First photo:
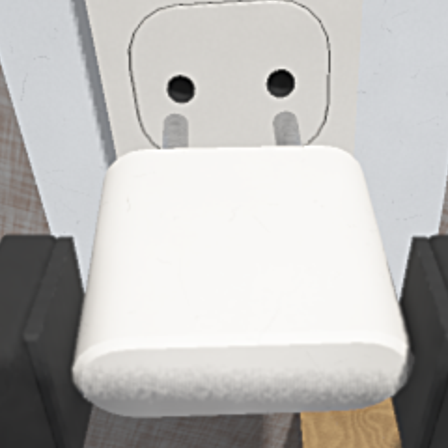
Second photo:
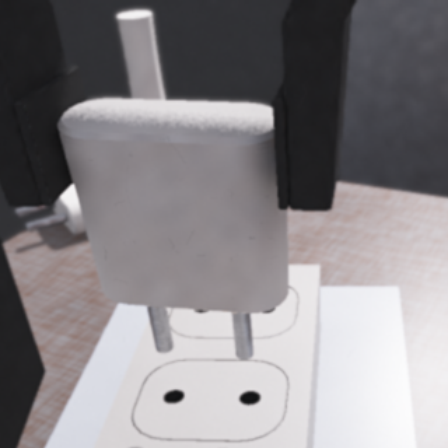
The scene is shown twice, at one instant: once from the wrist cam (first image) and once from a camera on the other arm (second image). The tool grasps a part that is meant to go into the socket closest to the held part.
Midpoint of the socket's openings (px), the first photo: [230, 86]
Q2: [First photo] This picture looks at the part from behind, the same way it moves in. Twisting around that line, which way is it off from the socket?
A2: Clockwise.
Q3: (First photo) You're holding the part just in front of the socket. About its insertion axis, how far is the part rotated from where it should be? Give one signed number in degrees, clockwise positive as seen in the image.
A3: +3°
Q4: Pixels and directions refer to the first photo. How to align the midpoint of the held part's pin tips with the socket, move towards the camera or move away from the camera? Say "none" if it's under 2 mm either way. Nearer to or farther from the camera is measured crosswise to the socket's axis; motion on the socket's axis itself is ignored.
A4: none
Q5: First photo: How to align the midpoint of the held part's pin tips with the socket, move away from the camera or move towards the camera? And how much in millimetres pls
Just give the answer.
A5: 0.5 mm towards
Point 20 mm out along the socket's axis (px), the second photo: [201, 331]
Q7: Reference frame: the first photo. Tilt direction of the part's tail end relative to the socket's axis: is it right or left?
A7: Right
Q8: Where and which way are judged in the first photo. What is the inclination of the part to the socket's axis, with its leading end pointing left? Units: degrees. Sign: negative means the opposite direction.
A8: 3
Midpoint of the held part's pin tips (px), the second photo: [204, 351]
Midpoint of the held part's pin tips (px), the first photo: [230, 122]
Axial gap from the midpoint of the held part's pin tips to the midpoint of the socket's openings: 14.6 mm
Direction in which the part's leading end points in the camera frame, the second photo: [0.03, 0.73, 0.68]
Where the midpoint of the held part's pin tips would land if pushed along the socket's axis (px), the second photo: [211, 398]
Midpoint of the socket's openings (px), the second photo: [211, 397]
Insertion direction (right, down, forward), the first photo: [0.00, -0.67, 0.74]
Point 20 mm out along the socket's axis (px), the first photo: [229, 133]
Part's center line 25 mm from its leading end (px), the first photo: [235, 212]
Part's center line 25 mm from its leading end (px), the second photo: [191, 265]
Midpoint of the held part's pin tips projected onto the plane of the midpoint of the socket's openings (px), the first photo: [231, 89]
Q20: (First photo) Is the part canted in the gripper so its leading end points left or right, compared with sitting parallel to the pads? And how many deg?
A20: 2° left
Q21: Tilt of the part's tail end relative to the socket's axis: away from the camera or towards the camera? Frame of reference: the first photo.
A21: Away
